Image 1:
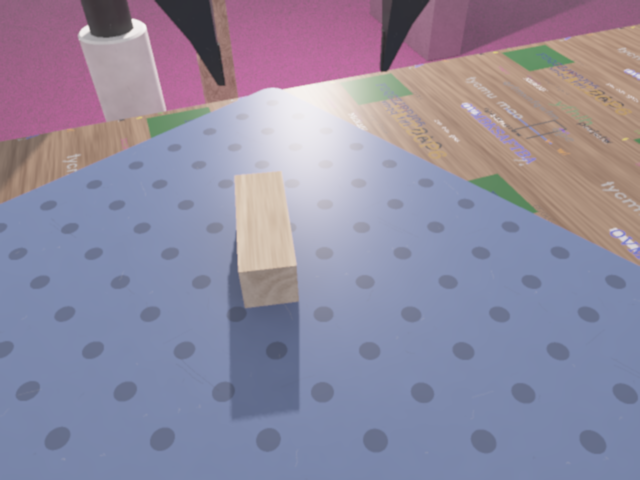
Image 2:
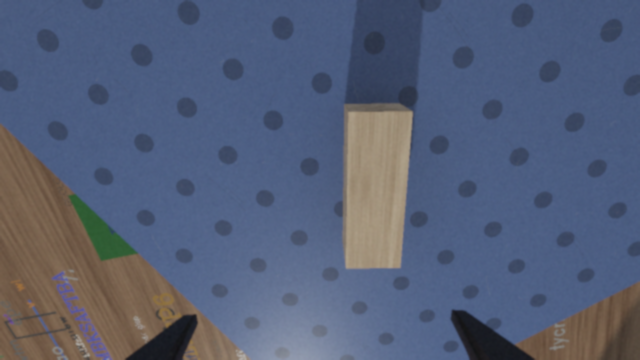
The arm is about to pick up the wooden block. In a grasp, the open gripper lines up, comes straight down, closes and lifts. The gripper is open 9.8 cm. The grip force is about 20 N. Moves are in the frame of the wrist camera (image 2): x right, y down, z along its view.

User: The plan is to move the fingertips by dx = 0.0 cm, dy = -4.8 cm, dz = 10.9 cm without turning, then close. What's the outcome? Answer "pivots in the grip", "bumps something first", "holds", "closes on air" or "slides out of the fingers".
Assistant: bumps something first
